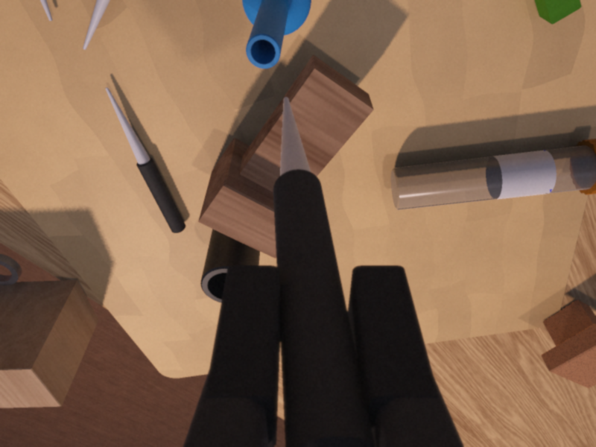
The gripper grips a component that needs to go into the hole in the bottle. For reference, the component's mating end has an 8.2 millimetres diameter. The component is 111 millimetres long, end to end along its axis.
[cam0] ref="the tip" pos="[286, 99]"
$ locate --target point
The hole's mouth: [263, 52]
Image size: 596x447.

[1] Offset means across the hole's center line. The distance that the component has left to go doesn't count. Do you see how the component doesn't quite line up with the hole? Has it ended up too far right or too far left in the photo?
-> It's ended up too far right.
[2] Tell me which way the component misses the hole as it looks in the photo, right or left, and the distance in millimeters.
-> Right, 10.5 millimeters
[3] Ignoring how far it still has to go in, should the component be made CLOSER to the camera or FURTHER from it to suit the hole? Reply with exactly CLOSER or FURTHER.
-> CLOSER
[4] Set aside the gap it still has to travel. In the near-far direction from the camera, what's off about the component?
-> It's too far from the camera.
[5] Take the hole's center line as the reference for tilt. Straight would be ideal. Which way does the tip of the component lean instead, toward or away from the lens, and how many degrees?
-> Away from the lens, 6°
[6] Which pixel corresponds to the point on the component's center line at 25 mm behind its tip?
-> [290, 135]
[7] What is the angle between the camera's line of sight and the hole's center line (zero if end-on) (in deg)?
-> 22
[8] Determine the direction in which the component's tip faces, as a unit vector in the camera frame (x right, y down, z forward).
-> [-0.07, -0.63, 0.78]
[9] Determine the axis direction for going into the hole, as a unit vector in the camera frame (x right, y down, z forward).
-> [0.04, -0.68, 0.73]
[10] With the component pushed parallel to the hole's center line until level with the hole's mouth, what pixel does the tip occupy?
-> [289, 71]
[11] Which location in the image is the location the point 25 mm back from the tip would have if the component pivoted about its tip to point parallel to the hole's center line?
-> [280, 141]
